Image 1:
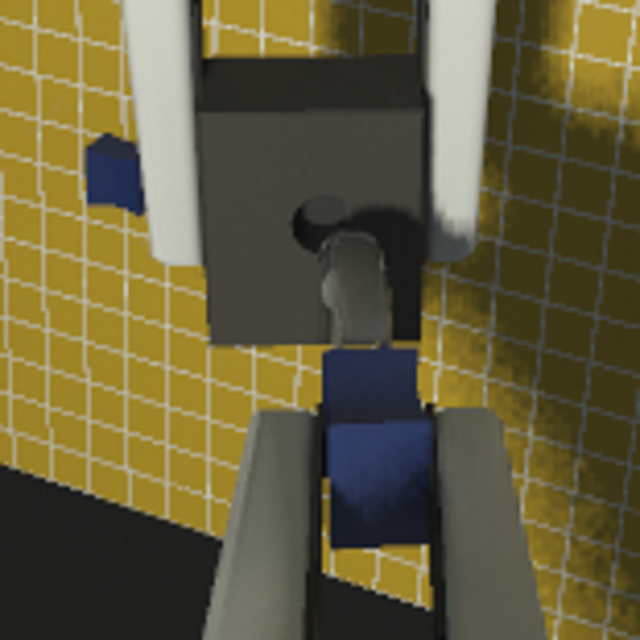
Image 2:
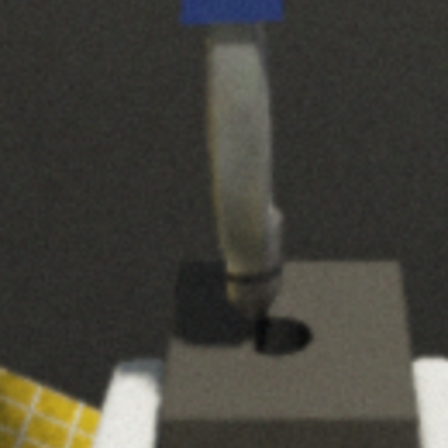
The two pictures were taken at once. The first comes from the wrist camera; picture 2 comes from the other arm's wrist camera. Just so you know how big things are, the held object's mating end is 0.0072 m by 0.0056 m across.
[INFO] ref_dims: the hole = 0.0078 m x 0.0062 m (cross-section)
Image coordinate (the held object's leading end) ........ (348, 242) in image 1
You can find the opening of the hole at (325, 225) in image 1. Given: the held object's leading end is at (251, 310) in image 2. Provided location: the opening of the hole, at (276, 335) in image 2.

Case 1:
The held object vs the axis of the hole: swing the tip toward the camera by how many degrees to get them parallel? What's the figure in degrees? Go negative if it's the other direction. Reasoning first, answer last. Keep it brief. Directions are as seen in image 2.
If it were straight, the held object would be seen about 58° from end-on
It's seen about 58° from end-on
Its back end leans 58 - 58 = 0°
=> 0

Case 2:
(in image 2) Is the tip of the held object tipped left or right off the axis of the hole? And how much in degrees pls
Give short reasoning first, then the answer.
Tip at (251, 310)
30 mm back along its center line: (236, 45)
If it were straight, that would be at (248, 46)
The difference has a component of 11.6 px left
At about 10.3 px/mm, that's 11.6 / 10.3 = 1.1 mm
Its back end leans asin(1.1 / 30) = 2° that way, so its tip points right
=> Right, 2 deg

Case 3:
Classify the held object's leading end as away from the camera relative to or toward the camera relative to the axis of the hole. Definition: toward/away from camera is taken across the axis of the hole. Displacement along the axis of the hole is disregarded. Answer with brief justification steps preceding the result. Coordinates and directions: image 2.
Image 2: tip at (251, 310), hole at (276, 335)
Image 1: tip at (348, 242), hole at (325, 225)
Let g be the gap along the axis, d the offset away from image 2's camera, and s the offset to the right in image 2
s ≈ -2.6 mm
In image 2 it looks 2.7 mm out along the axis: 0.84 g + 0.54 d + 0.01 s = 2.7
In image 1 it looks 2.0 mm out along the axis: 0.45 g + 0.89 d + 0.01 s = 2.0
Solving: g = 2.6 mm, d = 0.9 mm
=> Away
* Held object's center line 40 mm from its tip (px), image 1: (373, 437)
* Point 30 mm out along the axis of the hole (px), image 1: (328, 360)
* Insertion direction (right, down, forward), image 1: [-0.05, -0.42, 0.91]
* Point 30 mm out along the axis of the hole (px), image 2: (275, 73)
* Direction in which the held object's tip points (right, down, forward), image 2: [0.04, 0.91, 0.42]
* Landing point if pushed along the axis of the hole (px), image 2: (251, 330)
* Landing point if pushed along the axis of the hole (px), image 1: (348, 232)
